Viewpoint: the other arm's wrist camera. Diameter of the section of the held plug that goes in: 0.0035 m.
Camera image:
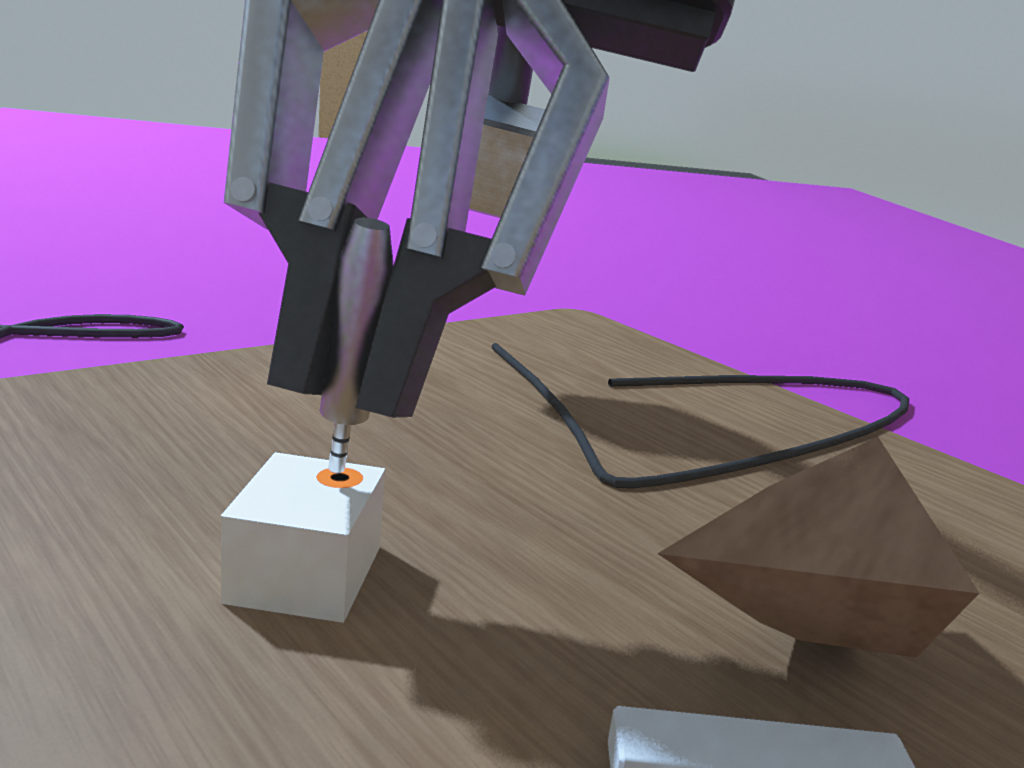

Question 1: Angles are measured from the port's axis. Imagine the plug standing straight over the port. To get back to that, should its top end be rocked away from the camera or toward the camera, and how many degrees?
Away from the camera, 7 degrees.
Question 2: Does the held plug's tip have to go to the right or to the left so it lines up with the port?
Right
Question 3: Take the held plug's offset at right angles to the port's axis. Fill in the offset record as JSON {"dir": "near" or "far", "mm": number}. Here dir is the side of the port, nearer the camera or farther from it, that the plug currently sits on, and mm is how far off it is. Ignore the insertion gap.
{"dir": "near", "mm": 3.2}
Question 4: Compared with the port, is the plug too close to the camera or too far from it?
Too close
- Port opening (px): (339, 477)
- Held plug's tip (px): (336, 470)
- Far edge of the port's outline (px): (340, 473)
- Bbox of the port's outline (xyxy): [330, 473, 349, 481]
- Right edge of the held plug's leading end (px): (342, 470)
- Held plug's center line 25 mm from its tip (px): (351, 364)
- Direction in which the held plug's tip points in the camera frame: [-0.21, 0.88, 0.43]
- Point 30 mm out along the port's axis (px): (346, 345)
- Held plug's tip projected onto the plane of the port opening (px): (335, 484)
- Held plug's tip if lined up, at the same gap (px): (340, 463)
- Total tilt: 8°
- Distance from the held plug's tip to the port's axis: 0.0033 m
